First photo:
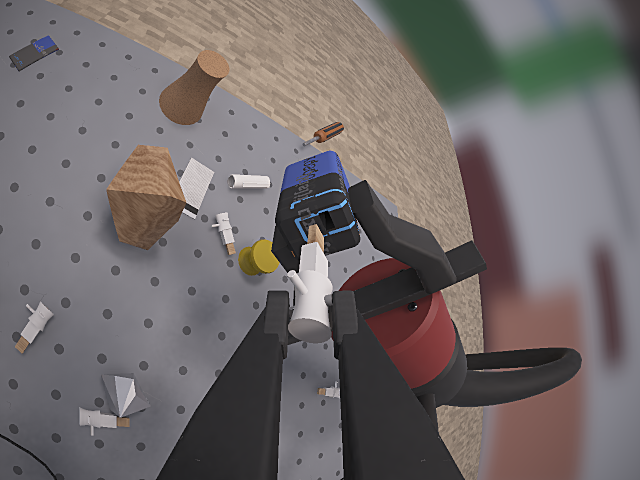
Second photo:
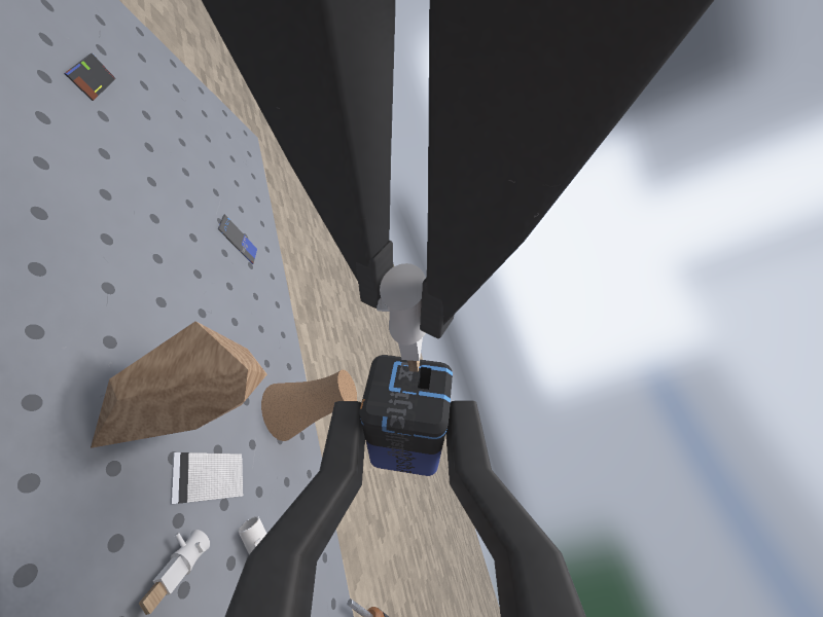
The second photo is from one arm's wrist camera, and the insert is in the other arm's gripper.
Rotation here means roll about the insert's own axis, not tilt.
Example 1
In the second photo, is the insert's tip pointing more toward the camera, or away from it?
away

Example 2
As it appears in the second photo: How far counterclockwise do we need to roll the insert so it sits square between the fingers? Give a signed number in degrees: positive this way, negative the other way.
-23

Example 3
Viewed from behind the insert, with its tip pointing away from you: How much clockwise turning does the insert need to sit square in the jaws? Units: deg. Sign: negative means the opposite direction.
+23
